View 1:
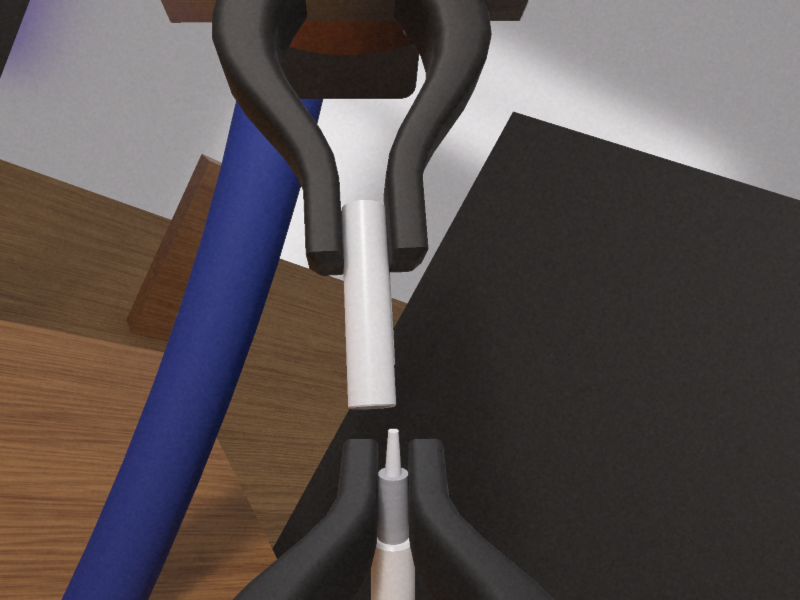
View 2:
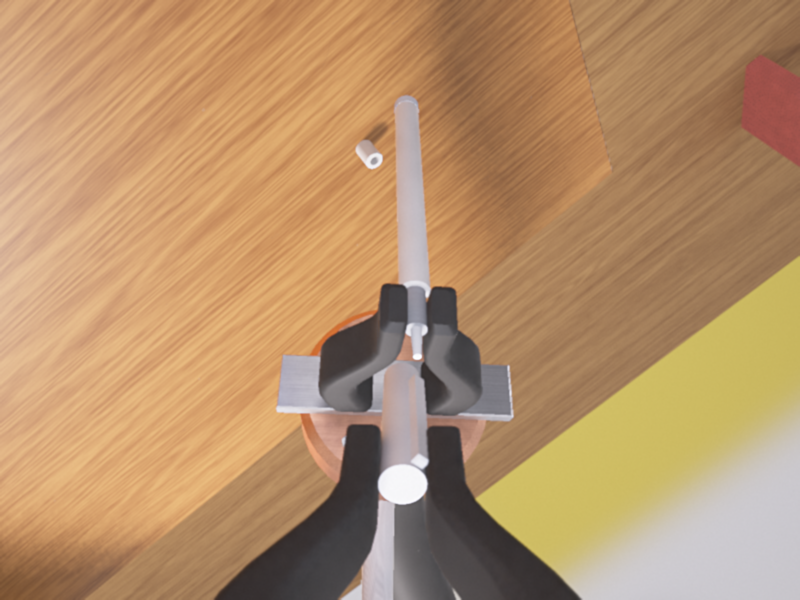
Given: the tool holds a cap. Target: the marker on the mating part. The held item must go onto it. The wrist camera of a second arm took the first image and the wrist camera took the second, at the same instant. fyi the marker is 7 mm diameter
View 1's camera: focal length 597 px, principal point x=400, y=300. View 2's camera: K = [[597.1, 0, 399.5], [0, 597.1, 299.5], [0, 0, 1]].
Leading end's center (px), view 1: x=372, y=407
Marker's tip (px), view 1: x=393, y=430
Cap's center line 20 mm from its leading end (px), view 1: x=368, y=311
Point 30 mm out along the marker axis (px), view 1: x=393, y=288
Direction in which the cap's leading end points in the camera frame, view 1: [0.06, 0.97, -0.24]
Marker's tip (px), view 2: x=417, y=356
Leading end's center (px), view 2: x=401, y=377
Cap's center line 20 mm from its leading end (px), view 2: x=402, y=420
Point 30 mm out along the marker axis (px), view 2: x=421, y=456
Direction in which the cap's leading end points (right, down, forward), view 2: [0.00, -0.39, 0.92]
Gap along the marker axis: 5.9 mm
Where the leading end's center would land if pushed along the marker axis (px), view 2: x=401, y=360
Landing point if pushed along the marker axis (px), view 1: x=372, y=434
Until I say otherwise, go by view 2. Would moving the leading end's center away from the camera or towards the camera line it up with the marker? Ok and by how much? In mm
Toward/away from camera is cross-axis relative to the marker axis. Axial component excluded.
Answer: 1.4 mm towards
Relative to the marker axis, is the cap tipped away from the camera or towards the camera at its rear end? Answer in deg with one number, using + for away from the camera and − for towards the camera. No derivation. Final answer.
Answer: -25
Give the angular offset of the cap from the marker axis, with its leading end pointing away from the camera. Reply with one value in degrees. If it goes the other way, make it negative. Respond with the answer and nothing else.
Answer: 25
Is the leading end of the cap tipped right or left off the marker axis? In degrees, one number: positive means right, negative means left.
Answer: 0
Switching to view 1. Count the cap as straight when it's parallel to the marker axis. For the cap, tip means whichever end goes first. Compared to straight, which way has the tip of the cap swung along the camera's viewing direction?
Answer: Toward the camera
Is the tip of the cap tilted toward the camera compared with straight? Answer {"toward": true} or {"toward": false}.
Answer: {"toward": true}
